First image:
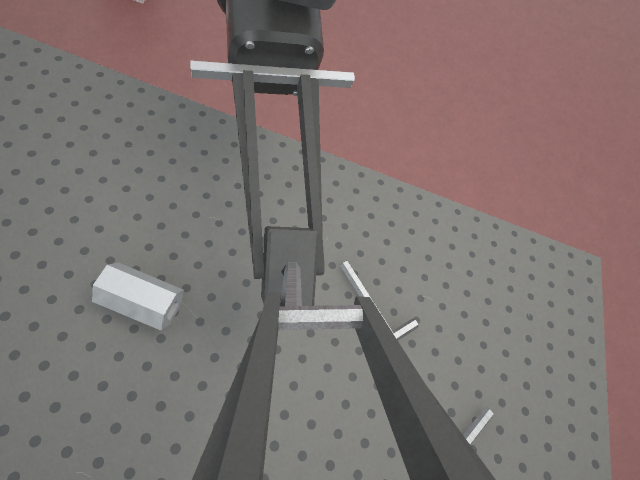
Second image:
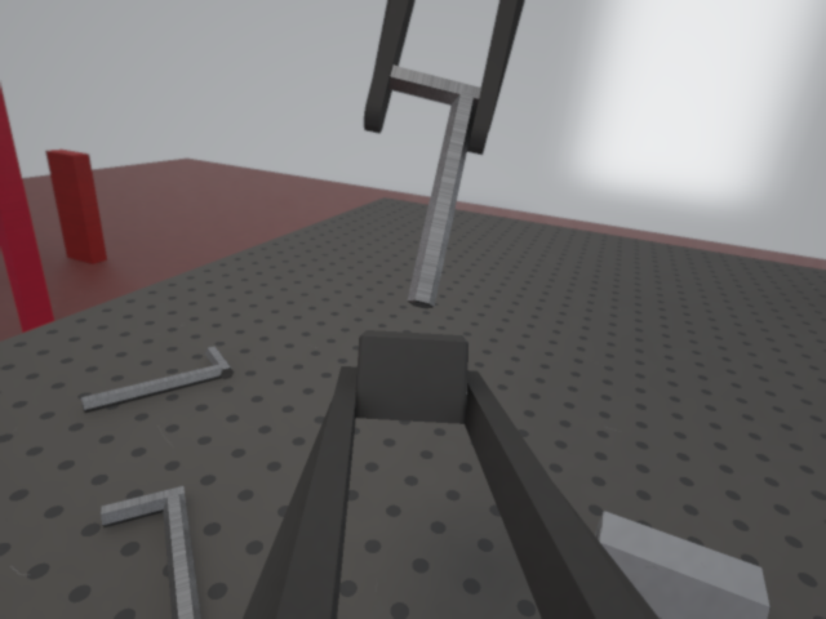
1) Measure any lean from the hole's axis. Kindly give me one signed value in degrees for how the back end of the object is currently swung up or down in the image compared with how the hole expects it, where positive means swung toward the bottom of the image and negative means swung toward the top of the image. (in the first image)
+3.6°
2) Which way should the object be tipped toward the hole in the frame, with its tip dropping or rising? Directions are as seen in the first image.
dropping
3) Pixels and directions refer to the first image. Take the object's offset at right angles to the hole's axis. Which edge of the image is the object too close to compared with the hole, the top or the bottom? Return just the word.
top
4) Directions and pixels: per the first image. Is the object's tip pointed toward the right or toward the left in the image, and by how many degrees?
Toward the right, 9.3°
